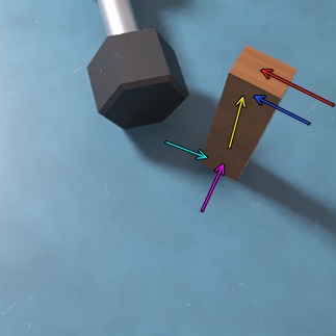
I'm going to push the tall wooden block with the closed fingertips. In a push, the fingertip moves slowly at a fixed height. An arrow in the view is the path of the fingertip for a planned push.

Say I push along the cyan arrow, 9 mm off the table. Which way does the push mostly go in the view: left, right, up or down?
right

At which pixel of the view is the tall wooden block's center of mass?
[241, 123]

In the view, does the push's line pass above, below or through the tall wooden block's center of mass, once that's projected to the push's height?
Below it

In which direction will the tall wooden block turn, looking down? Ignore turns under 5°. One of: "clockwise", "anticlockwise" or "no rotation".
anticlockwise
